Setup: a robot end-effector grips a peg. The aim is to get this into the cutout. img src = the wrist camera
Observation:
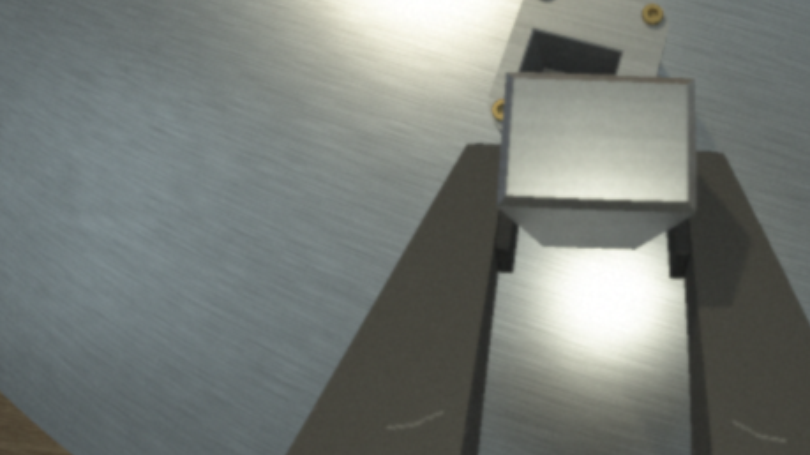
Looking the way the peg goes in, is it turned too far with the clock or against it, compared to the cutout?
Against it
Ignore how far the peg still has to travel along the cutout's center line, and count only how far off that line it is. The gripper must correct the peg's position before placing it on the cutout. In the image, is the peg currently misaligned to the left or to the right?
To the right
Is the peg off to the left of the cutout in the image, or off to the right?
It's off to the right.
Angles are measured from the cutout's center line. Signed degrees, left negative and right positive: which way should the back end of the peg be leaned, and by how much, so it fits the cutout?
-2°
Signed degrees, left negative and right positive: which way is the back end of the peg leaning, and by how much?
+2°
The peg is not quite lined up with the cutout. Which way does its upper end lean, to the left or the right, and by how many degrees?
To the right, 2°
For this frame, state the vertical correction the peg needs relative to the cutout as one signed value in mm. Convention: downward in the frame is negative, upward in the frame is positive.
+42 mm
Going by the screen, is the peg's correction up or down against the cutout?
The correction is up on the screen.
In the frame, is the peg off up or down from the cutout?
down
